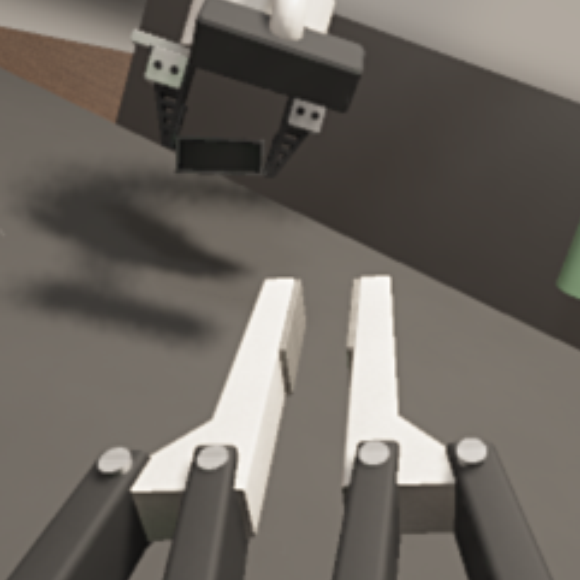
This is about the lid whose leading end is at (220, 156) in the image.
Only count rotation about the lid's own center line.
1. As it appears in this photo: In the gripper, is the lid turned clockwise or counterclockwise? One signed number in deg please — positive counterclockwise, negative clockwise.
15
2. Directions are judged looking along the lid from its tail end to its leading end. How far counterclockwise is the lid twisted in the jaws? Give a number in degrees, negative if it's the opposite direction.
-15
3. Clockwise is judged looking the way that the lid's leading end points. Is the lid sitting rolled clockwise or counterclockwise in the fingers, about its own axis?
Clockwise
